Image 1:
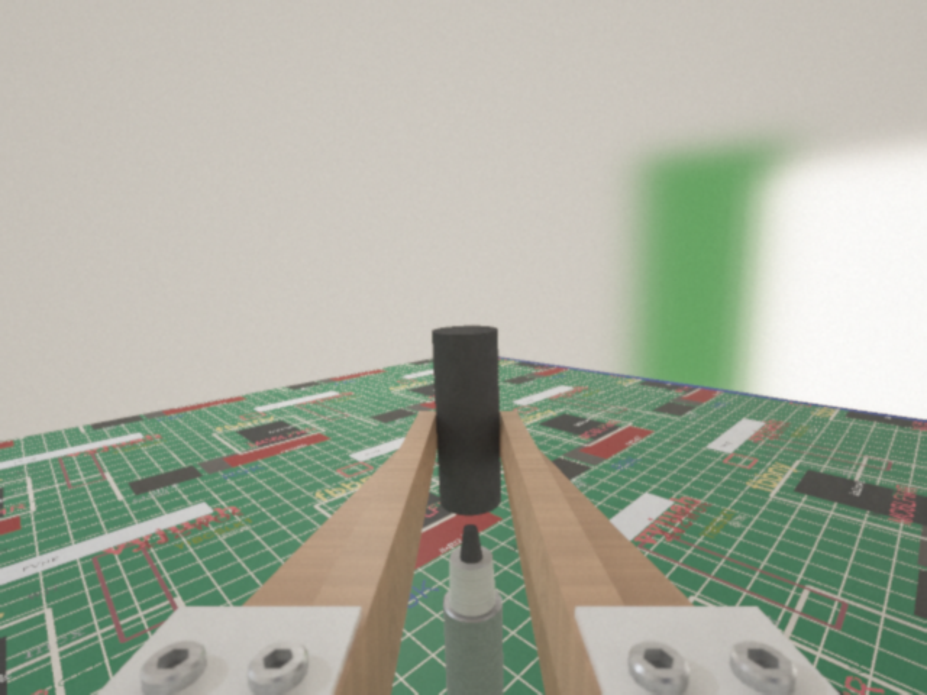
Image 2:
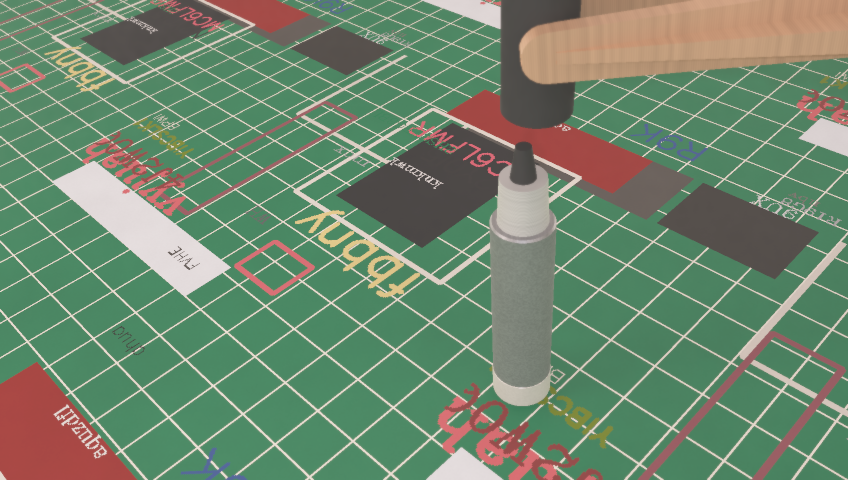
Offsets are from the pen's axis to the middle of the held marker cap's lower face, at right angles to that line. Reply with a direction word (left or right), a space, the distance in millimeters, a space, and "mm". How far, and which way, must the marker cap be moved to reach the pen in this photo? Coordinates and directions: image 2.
left 3.3 mm
